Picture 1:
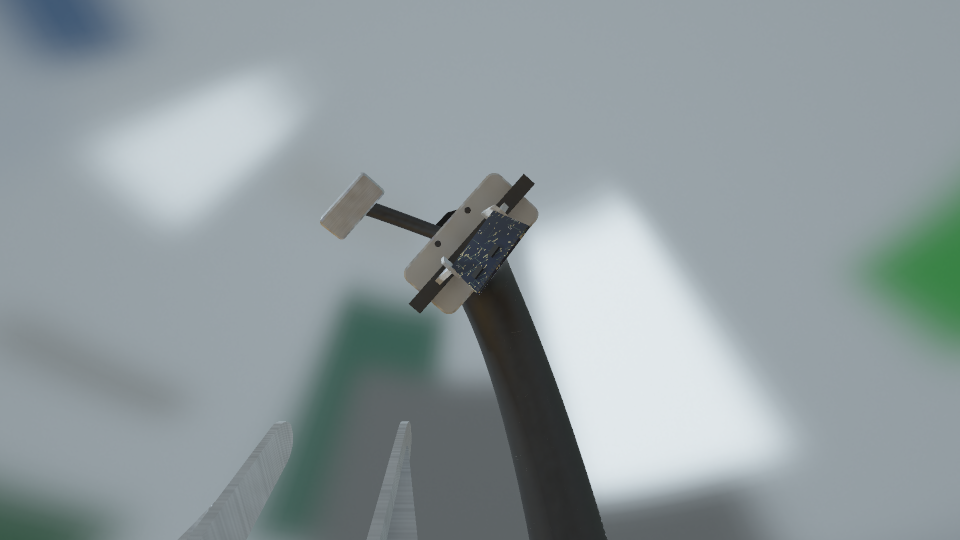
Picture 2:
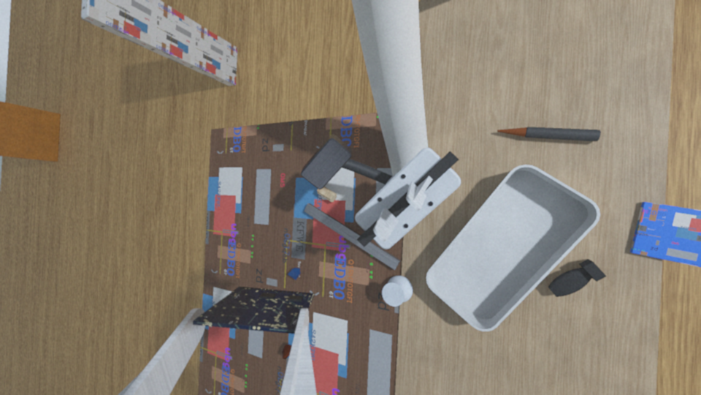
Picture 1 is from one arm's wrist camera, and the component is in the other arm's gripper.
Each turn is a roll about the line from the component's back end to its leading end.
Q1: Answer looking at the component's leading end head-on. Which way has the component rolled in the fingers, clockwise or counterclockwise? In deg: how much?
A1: Counterclockwise, 5 degrees
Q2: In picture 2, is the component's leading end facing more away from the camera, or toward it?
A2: Away
